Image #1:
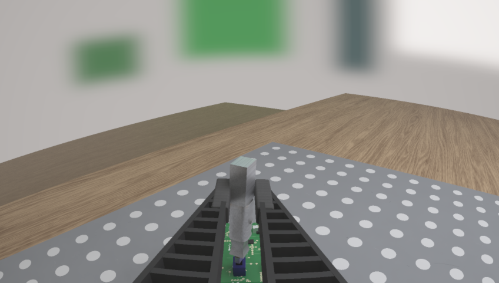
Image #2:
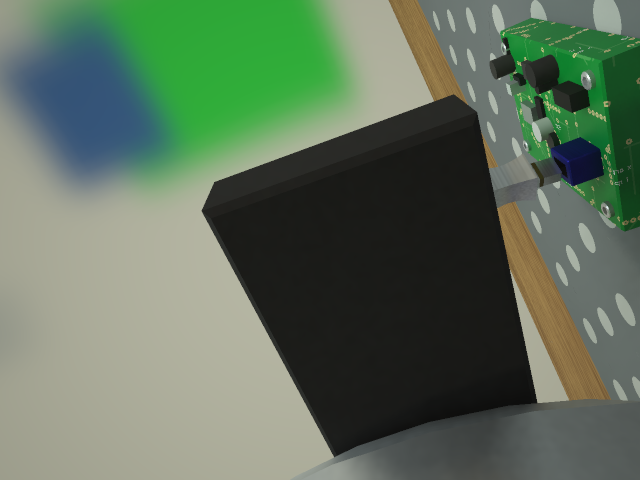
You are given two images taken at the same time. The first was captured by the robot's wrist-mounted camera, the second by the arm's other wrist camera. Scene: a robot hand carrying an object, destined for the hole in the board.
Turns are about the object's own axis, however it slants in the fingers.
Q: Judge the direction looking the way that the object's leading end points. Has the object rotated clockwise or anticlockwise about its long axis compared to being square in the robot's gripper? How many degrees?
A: 23.6 degrees clockwise
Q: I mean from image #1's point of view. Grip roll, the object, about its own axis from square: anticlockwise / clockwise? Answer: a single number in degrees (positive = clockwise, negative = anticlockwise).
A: 23.6
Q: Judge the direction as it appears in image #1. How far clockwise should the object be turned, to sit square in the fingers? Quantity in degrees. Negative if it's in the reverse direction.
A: -23.6
